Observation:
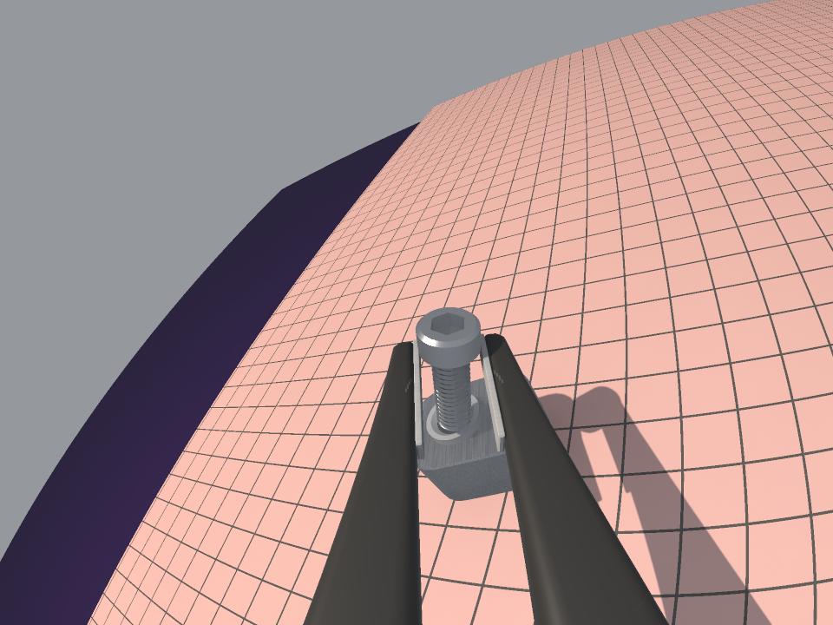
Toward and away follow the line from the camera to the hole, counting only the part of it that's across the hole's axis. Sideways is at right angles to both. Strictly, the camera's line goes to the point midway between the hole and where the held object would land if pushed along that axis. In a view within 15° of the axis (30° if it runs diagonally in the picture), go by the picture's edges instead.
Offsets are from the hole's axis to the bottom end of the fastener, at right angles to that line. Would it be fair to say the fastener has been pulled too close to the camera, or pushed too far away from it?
pulled
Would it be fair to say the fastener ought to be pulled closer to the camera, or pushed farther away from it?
pushed
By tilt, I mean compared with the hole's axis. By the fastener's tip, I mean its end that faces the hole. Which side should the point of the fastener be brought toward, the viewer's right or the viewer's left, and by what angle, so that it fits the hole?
The viewer's right, 22°
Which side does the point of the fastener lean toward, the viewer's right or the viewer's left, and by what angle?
The viewer's left, 22°
